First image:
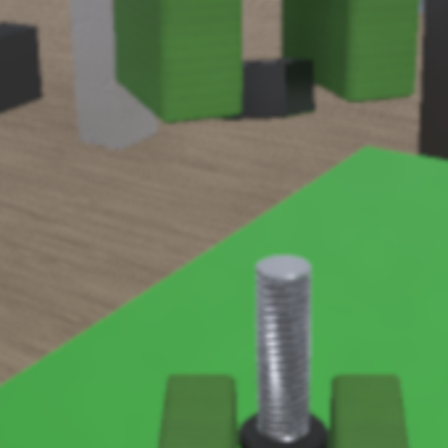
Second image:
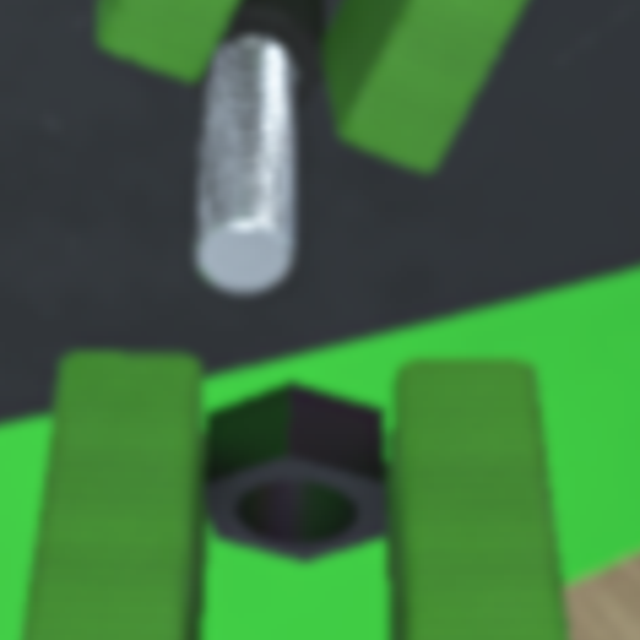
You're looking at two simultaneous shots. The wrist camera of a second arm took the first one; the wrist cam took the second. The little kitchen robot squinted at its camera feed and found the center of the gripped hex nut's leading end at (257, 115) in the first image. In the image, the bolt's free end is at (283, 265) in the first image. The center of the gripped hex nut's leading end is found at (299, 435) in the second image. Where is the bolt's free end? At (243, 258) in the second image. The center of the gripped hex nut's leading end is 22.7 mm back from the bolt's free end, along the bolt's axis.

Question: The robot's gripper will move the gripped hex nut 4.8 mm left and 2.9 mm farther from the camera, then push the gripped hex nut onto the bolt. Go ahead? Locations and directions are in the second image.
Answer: No. Tilt the gripped hex nut's rear end 9 degrees closer to the camera, pivoting on its leading end. Then make that move, and push it straight on.
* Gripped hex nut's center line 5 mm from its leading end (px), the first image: (255, 75)
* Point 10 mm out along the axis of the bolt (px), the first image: (283, 197)
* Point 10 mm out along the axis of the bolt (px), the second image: (239, 341)
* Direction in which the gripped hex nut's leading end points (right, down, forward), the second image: [0.01, -0.67, 0.75]
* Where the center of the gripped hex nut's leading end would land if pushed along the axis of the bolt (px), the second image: (302, 234)
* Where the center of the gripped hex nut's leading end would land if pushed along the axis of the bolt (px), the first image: (259, 279)

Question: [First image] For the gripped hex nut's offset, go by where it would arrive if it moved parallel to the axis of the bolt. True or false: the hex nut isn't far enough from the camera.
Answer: True

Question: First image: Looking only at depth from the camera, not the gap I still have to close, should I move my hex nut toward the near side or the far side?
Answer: Toward the far side.
